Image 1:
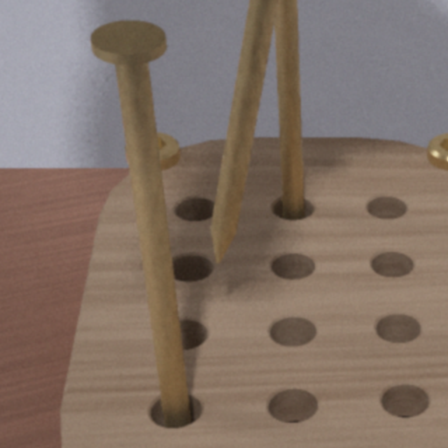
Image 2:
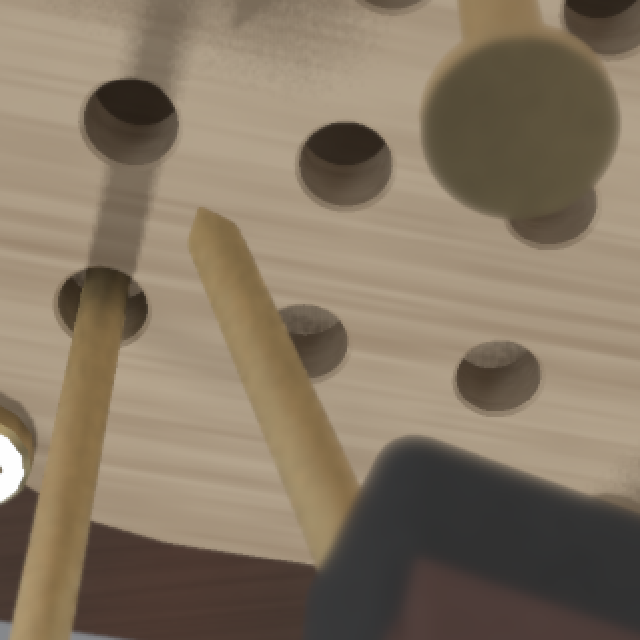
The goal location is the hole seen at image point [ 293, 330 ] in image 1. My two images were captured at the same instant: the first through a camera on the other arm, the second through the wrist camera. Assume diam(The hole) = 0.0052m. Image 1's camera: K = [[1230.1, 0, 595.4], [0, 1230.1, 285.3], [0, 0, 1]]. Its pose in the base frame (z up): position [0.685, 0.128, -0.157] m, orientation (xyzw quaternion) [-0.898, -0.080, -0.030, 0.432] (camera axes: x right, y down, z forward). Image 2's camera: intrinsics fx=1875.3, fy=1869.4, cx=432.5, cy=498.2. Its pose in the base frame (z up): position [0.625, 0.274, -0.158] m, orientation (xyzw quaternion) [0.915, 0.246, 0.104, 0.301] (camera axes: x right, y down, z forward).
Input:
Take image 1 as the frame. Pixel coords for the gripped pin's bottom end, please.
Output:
x=217, y=262
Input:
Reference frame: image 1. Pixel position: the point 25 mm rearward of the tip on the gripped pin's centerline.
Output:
x=254, y=51
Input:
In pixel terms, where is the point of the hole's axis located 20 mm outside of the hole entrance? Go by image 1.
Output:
x=287, y=188
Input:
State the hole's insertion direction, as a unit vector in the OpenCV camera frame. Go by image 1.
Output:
[-0.12, 0.77, 0.63]
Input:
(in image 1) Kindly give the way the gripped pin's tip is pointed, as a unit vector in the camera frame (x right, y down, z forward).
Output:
[-0.29, 0.84, 0.46]
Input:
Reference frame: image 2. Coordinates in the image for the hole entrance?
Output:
x=345, y=166
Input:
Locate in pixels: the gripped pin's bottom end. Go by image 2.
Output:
x=201, y=210
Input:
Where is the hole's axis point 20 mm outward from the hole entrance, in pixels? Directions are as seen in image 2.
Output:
x=348, y=359
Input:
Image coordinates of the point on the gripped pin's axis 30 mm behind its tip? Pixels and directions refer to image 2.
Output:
x=333, y=514
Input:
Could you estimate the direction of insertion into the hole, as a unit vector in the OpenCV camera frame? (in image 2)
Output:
[-0.04, -0.60, 0.80]
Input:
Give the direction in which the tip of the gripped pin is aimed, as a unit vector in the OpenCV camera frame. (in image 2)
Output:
[-0.27, -0.51, 0.82]
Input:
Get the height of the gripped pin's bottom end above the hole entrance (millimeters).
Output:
9.6 mm
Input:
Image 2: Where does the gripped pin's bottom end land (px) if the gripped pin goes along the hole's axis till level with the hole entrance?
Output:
x=211, y=127
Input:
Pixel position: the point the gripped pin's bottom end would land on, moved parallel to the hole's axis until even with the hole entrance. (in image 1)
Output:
x=223, y=327
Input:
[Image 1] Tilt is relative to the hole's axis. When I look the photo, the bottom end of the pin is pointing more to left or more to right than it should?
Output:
left
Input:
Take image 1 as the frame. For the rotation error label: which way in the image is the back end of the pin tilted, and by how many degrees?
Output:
Right, 12°
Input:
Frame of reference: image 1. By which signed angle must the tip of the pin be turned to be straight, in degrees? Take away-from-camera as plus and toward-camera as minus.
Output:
+7°
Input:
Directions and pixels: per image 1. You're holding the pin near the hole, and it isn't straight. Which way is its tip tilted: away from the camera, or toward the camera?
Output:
toward
